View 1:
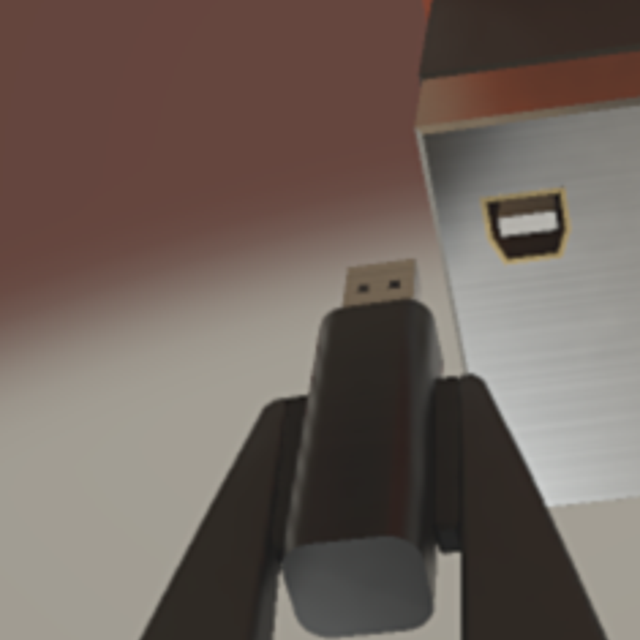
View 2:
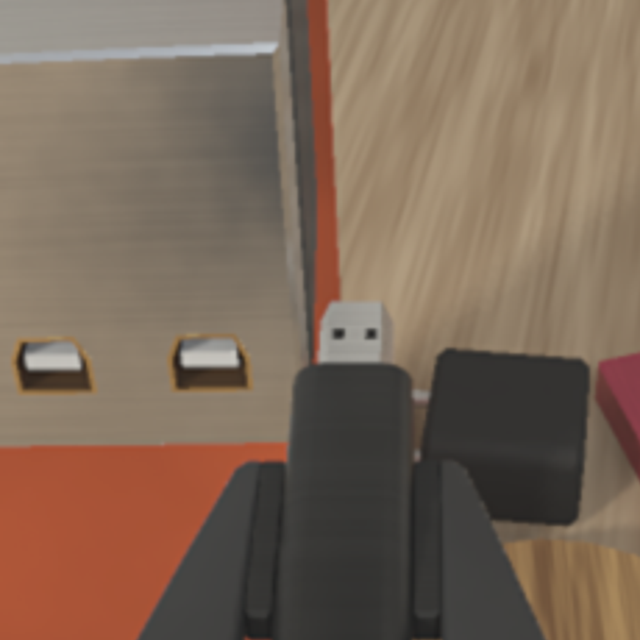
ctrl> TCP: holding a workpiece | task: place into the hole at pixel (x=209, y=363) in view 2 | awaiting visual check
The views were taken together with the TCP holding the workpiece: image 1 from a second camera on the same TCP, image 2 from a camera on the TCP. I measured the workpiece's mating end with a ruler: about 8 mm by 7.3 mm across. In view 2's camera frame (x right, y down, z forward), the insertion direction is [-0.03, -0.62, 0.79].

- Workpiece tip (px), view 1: (387, 288)
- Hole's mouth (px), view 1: (528, 227)
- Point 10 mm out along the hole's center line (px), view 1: (527, 271)
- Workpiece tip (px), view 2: (357, 324)
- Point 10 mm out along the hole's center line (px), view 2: (202, 424)
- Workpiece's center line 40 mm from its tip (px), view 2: (345, 608)
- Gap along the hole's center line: 0.3 mm
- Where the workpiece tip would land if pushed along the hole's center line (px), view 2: (357, 323)
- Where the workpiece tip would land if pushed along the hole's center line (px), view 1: (387, 287)

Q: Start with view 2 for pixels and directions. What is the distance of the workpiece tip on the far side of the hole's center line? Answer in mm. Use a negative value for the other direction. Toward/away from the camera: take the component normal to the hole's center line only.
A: -7.3

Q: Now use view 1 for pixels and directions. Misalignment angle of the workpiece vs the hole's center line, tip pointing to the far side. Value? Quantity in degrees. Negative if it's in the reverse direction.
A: 1

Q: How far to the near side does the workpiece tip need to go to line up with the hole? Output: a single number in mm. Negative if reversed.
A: 9.6

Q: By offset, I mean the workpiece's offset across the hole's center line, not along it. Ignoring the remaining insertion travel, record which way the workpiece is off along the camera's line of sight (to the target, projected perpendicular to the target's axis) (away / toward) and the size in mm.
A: Away, 9.6 mm
